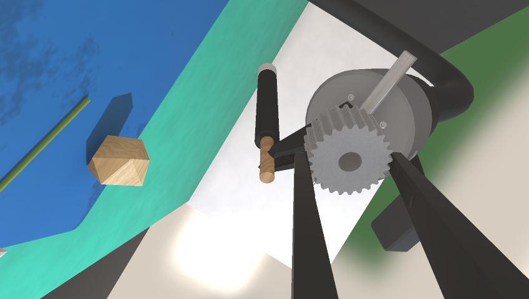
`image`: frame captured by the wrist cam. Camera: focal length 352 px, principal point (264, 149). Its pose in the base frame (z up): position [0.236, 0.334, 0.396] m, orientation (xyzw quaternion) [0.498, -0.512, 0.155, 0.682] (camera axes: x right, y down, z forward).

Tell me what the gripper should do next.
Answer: Swing the gripped gear's back end 6° away from the camera, pivoting on its leading end. Move the gripped gear 0.0316 m left and 0.0323 m away from the camera. Then push it straight on.
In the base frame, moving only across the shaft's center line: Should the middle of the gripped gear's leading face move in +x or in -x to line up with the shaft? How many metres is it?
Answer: 0.0444 m -x
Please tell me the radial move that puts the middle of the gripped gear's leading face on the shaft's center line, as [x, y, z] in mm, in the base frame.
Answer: [-44.4, 2.7, -7.9]
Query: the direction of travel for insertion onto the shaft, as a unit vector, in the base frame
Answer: [0.00, -0.95, -0.32]
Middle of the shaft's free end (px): (267, 177)
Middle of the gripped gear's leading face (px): (341, 138)
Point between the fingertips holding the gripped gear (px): (346, 156)
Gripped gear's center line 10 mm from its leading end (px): (346, 153)
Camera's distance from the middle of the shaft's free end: 16.5 cm
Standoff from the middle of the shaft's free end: 0.0203 m
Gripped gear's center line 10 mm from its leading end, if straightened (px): (346, 156)
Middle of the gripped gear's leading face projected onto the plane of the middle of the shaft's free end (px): (333, 109)
